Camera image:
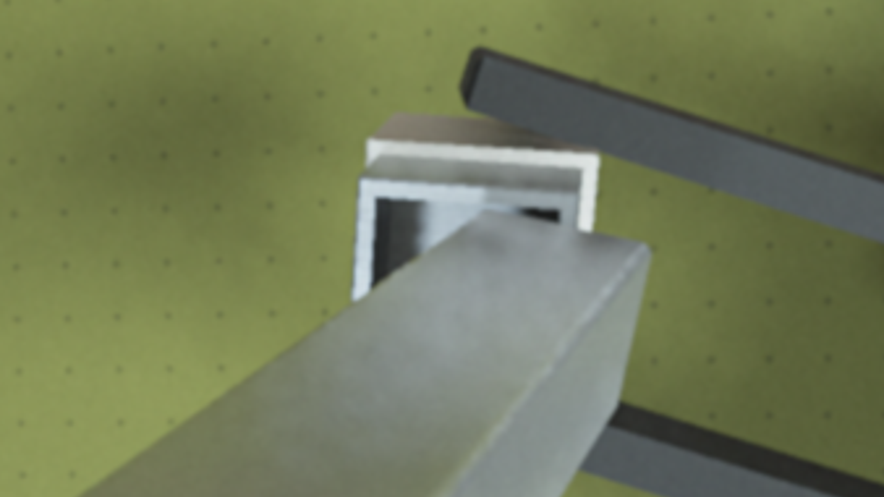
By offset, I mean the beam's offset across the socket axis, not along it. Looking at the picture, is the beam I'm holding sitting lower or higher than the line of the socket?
lower
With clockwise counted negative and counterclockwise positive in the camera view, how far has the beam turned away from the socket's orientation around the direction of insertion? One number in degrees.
-6.8°
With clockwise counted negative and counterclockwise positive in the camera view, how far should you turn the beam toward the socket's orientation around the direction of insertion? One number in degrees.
+6.8°
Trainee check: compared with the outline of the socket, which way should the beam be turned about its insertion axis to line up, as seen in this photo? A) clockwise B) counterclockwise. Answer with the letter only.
B
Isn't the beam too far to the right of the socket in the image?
Yes
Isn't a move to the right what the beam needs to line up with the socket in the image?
No
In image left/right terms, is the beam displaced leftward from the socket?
No
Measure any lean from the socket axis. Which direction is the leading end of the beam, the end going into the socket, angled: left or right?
right
